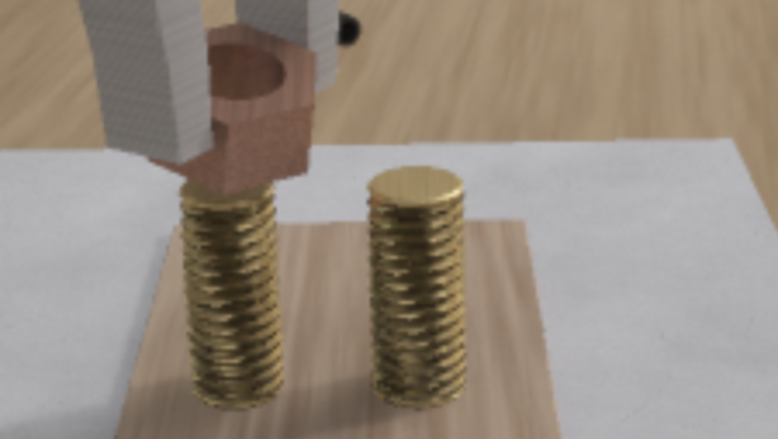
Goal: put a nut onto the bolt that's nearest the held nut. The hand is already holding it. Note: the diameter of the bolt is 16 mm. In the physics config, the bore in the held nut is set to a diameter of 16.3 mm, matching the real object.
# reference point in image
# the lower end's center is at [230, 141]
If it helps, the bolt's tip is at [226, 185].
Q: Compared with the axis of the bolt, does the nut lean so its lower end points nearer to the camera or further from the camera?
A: Further

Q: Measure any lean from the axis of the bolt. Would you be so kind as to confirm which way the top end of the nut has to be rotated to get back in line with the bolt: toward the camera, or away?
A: Away

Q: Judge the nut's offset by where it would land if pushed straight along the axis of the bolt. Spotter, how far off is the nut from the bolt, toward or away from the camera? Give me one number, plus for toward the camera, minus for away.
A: -3 mm

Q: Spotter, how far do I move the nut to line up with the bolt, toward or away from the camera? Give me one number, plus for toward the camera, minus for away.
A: +3 mm
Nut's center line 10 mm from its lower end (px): [233, 90]
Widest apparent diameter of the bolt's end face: 90 px
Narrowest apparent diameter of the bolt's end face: 34 px
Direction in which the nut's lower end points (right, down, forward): [-0.06, 0.81, 0.58]
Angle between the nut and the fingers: 16°
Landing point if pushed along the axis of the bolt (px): [232, 177]
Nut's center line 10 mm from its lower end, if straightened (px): [227, 83]
